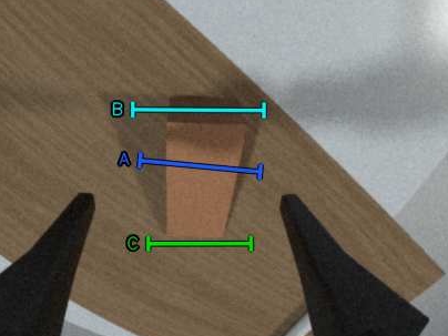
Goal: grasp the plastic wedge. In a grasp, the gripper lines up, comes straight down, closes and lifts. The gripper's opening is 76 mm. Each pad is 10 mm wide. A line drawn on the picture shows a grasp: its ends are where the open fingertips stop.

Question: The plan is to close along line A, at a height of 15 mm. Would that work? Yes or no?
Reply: Yes
